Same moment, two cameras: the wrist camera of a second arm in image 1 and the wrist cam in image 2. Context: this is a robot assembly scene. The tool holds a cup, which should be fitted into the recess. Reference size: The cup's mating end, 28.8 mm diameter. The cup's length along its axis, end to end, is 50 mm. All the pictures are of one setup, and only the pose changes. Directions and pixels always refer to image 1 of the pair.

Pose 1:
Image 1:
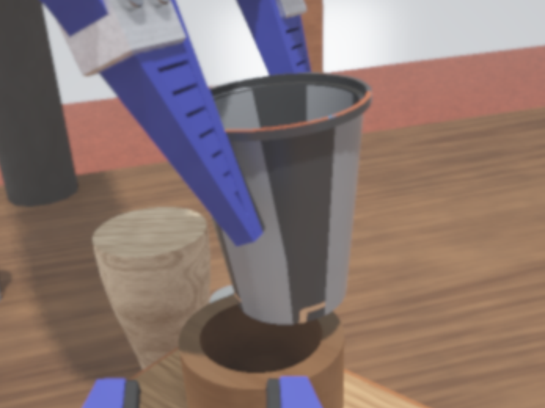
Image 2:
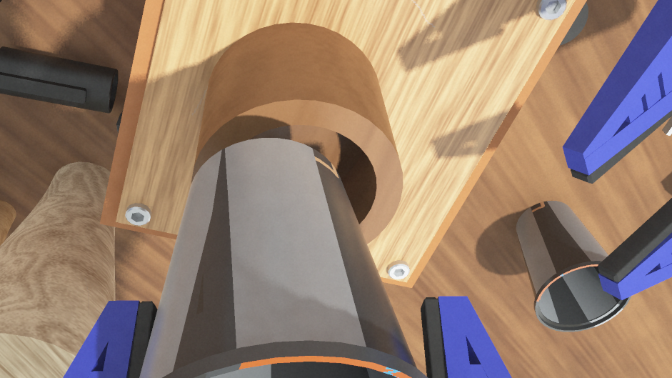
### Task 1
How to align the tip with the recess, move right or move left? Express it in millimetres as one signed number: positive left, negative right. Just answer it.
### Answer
8.5
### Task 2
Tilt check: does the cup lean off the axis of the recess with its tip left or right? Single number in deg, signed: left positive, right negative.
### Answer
-3
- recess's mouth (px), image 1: (260,333)

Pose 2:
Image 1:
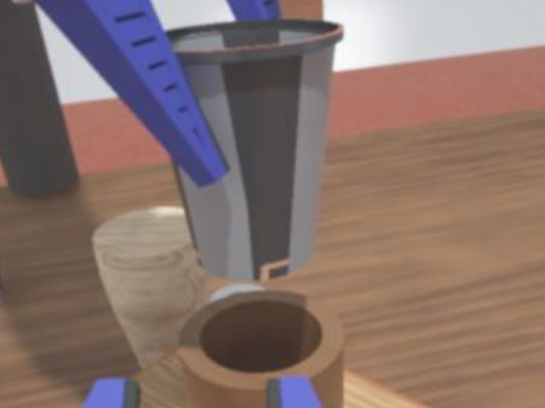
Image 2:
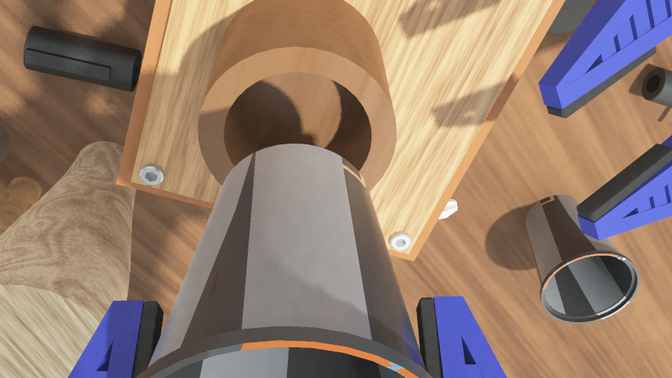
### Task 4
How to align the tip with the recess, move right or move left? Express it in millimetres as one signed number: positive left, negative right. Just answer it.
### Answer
0.0
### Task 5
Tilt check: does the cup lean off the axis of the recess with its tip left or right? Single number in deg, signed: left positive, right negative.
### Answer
0
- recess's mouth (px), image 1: (260,333)
